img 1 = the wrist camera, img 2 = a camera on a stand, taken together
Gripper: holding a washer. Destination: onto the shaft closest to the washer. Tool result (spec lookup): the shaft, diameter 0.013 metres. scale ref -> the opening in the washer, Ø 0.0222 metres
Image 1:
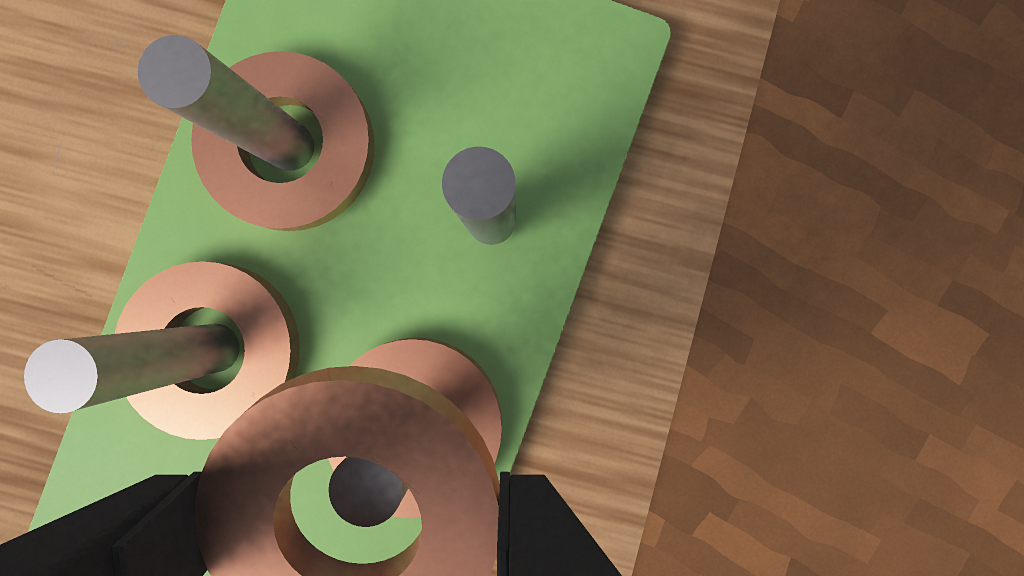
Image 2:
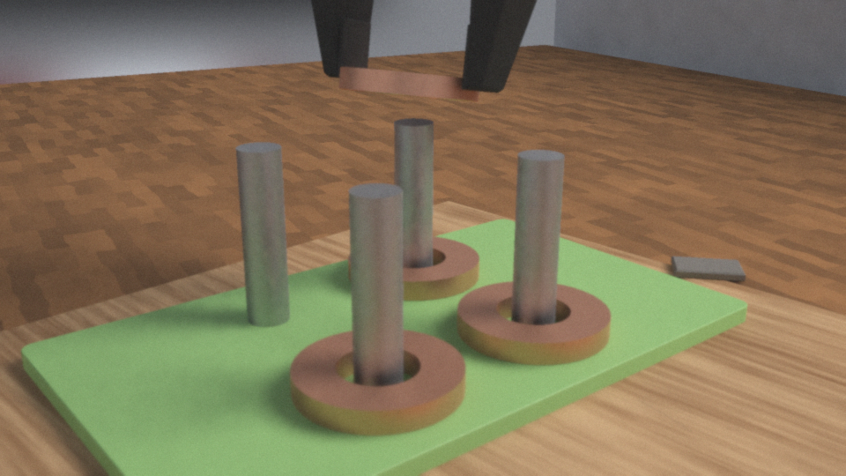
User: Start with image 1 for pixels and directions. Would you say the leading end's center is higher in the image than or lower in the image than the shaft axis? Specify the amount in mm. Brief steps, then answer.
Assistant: Leading end at (359, 501), shaft at (365, 489)
Gap along the axis ≈ 8.9 mm
Pushed straight on, it lands at (372, 483)
Its miss has a component of 6.4 px up in the image
Scale that way ≈ 5.7 px/mm
Offset = 6.4 / 5.7 = 1.1 mm
Answer: 1.1 mm higher
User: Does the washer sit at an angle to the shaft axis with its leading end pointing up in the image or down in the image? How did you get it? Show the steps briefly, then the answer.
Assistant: Leading end at (359, 501)
10 mm back along its center line: (341, 537)
If it were straight, that would be at (341, 525)
The difference has a component of 12.9 px down in the image
At about 6.95 px/mm, that's 12.9 / 6.95 = 1.9 mm
Its rear end leans asin(1.9 / 10) = 11° that way, so its leading end points up in the image
Answer: up
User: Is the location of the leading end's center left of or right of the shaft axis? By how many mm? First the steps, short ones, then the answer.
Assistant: Leading end at (359, 501), shaft at (365, 489)
Gap along the axis ≈ 8.9 mm
Pushed straight on, it lands at (372, 483)
Its miss has a component of 7.2 px right
Scale that way ≈ 5.68 px/mm
Offset = 7.2 / 5.68 = 1.3 mm
Answer: 1.3 mm right
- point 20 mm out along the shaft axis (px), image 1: (330, 536)
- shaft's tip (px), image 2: (413, 122)
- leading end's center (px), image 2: (408, 95)
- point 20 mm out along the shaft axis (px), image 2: (413, 60)
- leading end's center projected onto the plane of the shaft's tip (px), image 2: (408, 122)
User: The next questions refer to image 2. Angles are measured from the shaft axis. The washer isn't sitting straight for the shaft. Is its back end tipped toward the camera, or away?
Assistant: Away
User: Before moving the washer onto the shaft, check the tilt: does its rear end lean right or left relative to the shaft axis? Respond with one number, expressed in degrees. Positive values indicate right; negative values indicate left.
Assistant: 5
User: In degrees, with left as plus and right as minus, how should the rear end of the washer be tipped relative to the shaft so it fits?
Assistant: +5°
